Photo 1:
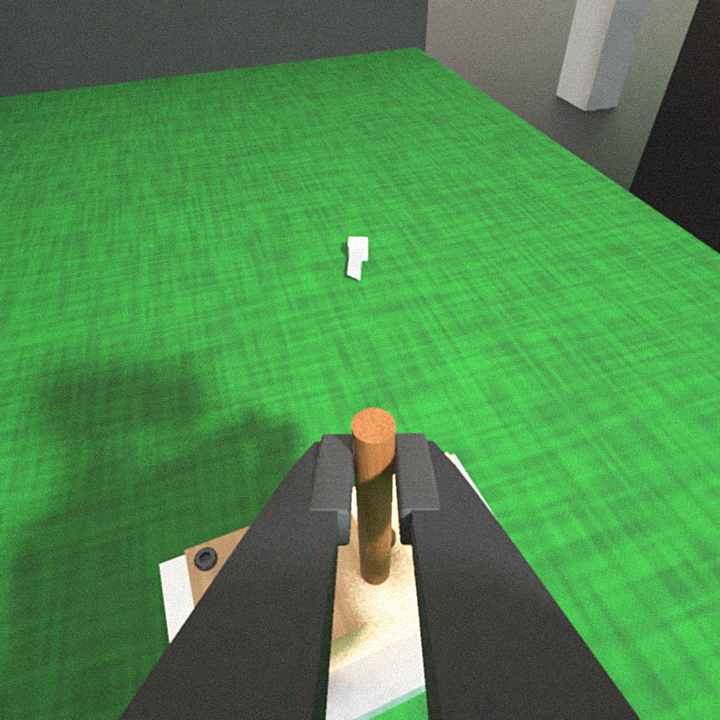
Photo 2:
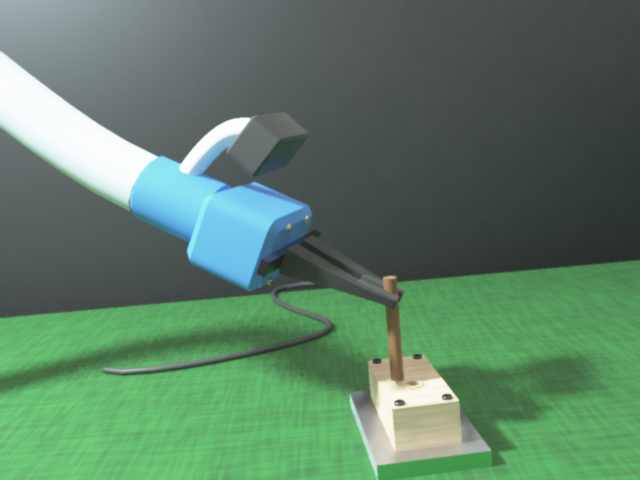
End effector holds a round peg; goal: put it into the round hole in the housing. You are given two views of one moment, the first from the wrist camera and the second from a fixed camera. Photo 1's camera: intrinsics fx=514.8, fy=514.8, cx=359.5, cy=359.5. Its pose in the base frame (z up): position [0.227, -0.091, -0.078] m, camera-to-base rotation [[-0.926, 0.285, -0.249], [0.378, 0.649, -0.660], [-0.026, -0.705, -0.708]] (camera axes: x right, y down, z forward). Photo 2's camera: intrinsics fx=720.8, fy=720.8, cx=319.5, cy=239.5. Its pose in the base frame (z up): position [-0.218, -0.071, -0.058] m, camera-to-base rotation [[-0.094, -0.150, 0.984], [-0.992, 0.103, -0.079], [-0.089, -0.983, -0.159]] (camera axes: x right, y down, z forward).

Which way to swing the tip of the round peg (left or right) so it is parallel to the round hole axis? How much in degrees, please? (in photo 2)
0.0°

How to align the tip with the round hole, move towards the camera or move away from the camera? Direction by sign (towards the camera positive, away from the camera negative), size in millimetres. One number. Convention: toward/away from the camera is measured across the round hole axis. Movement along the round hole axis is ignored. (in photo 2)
4

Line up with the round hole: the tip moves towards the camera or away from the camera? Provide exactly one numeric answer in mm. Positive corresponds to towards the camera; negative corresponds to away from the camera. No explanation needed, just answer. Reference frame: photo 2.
4
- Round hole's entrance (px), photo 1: (382, 537)
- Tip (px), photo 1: (375, 570)
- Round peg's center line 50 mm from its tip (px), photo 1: (373, 469)
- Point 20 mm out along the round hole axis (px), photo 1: (382, 502)
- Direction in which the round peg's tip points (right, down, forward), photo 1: [0.03, 0.71, 0.71]
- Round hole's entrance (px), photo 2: (413, 383)
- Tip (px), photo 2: (397, 379)
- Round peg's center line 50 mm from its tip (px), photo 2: (391, 301)
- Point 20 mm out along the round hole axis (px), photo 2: (411, 352)
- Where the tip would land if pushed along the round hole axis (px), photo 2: (397, 381)
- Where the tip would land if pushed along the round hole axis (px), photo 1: (375, 572)
